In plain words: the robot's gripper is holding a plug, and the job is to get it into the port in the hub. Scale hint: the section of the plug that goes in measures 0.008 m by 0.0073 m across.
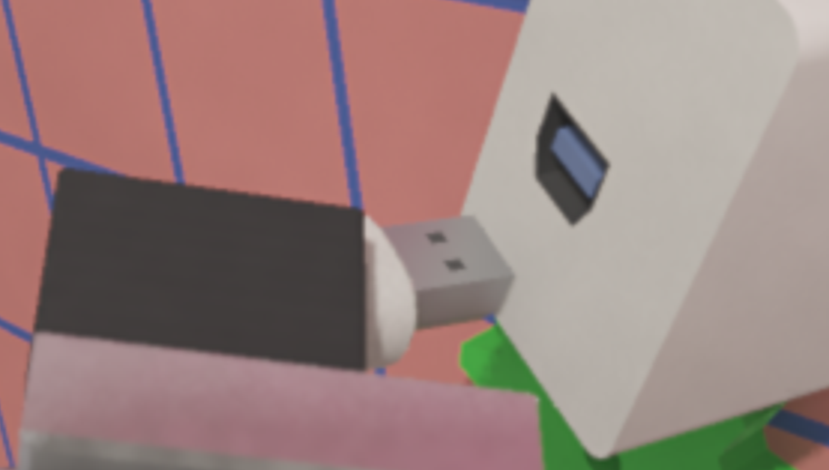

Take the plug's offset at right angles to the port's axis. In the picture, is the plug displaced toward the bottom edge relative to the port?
Yes

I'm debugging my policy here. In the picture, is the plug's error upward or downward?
Downward

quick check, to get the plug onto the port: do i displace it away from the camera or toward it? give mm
toward the camera, 16.9 mm

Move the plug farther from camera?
No

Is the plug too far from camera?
Yes

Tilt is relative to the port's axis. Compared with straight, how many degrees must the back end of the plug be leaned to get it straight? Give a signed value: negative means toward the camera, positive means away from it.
+5.3°

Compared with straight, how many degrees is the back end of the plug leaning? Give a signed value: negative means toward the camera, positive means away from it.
-5.3°

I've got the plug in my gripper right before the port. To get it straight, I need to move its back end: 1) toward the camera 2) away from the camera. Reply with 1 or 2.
2

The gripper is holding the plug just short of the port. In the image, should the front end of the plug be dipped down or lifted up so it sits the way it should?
up
